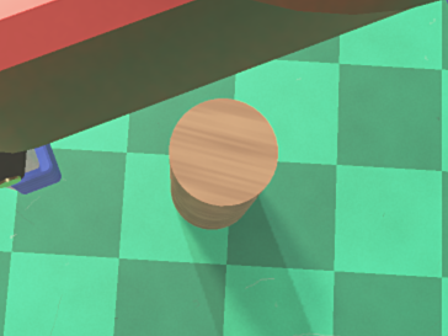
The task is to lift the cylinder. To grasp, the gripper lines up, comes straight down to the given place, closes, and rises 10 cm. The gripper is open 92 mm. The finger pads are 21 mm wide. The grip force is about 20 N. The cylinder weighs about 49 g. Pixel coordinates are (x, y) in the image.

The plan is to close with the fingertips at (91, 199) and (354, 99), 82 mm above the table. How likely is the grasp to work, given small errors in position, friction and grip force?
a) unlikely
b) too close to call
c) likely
c
